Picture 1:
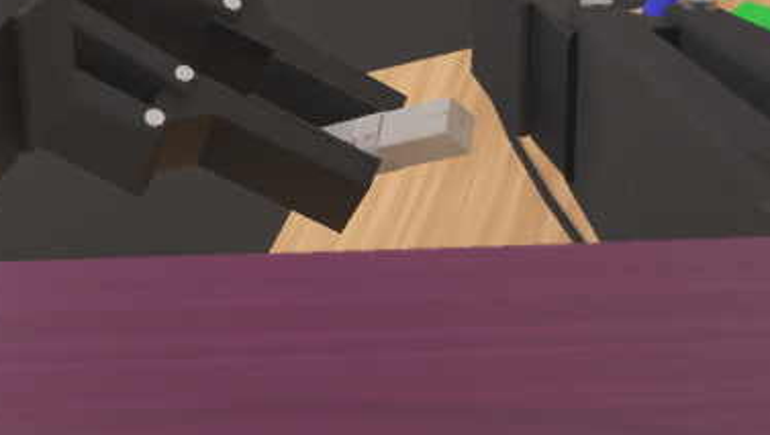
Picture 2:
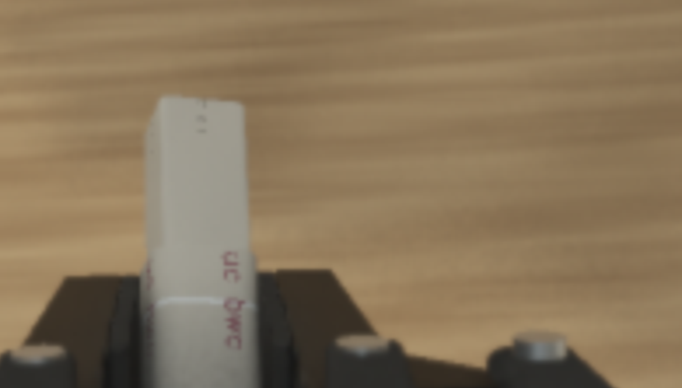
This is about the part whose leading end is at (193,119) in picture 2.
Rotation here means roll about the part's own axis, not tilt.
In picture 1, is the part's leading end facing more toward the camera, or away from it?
toward

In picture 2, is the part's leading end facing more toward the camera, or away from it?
away

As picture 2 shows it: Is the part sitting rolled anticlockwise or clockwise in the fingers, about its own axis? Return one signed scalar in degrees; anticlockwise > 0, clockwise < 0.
-14

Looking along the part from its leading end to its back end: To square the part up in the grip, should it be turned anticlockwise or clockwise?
clockwise

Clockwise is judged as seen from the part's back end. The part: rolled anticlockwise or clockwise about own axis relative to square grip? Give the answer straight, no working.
clockwise
